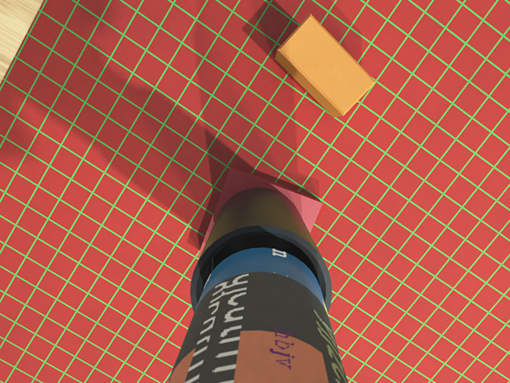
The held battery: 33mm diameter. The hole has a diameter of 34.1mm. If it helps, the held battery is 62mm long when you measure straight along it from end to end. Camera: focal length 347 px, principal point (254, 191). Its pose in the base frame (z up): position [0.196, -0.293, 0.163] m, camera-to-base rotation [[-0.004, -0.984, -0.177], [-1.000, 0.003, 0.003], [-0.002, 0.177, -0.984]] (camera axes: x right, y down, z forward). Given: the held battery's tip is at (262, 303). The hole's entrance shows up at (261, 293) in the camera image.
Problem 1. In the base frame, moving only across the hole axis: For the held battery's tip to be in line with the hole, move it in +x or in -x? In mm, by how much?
+x, 1 mm
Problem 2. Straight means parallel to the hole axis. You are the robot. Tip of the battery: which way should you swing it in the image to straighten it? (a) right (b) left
b
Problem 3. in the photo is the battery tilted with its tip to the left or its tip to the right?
right
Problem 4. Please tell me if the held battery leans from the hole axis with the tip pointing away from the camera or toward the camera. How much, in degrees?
toward, 2 deg
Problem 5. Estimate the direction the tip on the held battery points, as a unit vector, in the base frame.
[0.03, -0.04, -1.00]
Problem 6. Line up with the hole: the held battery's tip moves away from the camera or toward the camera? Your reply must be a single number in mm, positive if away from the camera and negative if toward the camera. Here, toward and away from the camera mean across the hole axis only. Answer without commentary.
-1
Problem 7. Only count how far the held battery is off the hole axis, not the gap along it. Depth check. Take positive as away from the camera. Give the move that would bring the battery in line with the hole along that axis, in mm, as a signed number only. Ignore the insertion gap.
-1
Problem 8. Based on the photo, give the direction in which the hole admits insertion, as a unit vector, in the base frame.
[0.00, 0.00, -1.00]
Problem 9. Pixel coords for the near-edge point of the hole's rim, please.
(259, 236)
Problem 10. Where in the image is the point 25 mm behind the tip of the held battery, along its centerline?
(259, 368)
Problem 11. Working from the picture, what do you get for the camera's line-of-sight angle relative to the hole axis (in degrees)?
27 deg
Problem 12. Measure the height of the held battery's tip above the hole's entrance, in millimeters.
4 mm
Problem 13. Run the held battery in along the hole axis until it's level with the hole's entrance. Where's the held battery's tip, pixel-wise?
(261, 297)
